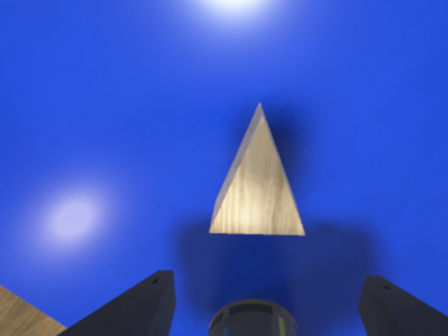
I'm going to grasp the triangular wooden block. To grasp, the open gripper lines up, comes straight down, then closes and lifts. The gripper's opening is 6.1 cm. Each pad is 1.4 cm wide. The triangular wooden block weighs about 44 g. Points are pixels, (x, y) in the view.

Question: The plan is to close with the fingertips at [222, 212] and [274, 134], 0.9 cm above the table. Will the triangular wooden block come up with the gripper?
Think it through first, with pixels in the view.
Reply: Way in: a finger hits the triangular wooden block at [270, 138].
Answer: No.
